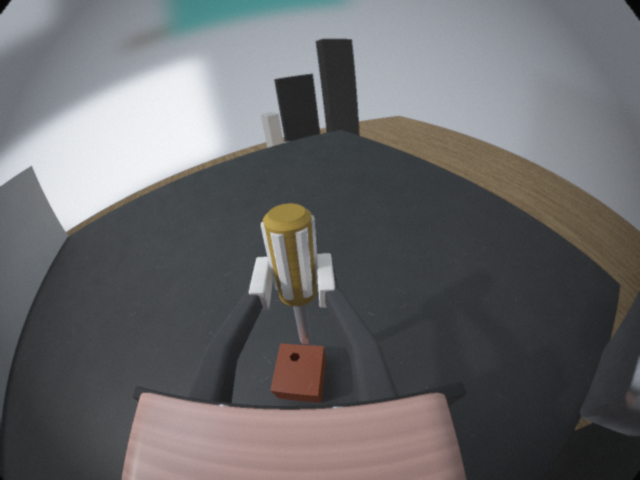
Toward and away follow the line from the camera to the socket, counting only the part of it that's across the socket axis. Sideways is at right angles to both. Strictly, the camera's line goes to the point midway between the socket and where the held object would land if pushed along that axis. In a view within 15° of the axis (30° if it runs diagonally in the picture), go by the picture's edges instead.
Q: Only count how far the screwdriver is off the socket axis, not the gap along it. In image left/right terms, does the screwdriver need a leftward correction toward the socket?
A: Yes
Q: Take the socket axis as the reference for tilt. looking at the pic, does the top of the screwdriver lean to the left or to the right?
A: right
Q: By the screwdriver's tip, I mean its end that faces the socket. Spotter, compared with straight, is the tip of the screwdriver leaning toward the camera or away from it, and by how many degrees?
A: Toward the camera, 2°
